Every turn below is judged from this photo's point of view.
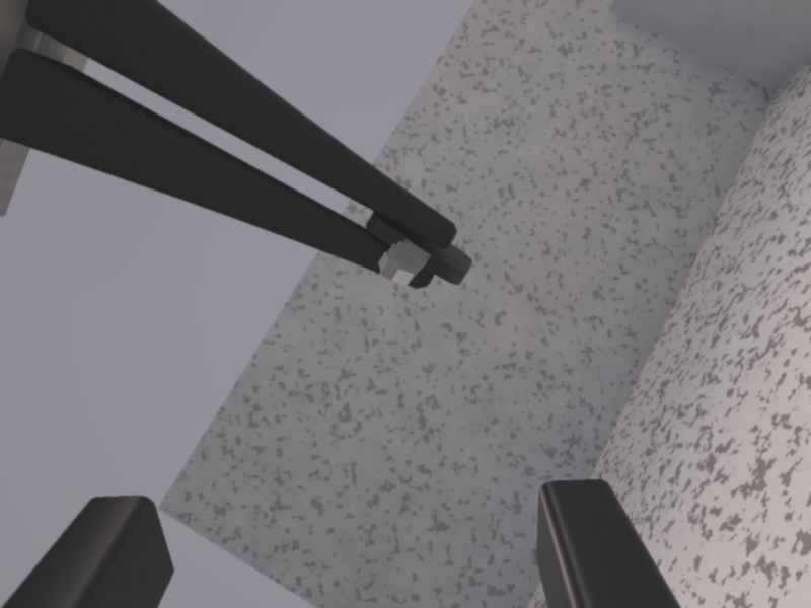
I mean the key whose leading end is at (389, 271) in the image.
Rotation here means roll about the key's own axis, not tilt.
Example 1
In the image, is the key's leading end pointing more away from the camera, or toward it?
toward

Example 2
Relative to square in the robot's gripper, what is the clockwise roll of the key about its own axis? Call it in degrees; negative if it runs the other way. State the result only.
+4

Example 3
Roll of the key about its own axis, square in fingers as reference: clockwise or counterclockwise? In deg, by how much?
clockwise, 4°
